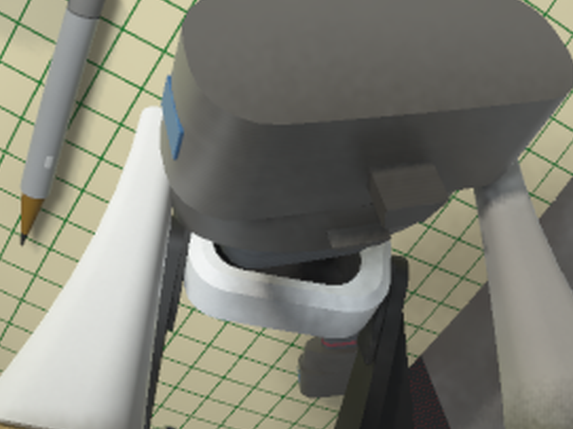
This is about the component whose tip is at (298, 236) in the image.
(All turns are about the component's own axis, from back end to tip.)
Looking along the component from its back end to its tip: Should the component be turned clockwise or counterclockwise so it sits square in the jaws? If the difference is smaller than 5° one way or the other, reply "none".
Clockwise
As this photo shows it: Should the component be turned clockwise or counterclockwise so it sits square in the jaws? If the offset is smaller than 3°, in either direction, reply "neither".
Clockwise
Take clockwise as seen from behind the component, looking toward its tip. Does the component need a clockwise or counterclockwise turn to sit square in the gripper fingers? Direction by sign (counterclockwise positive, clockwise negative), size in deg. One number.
-18
